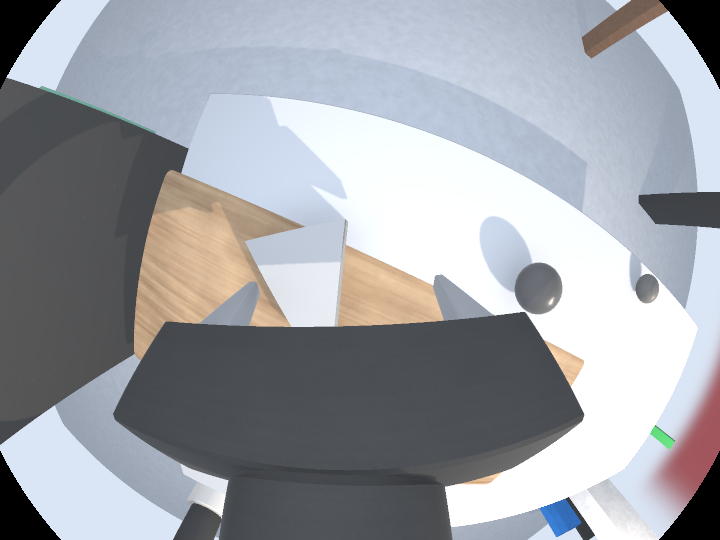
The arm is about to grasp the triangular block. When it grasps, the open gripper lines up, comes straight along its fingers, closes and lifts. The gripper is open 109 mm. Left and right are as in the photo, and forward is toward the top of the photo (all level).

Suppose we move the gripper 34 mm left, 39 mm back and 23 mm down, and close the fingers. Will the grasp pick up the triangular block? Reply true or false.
true

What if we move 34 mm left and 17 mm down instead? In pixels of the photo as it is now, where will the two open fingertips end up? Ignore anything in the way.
(226, 281) and (376, 277)

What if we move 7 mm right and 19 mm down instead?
(278, 282) and (435, 276)

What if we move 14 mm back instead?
(260, 308) and (433, 303)
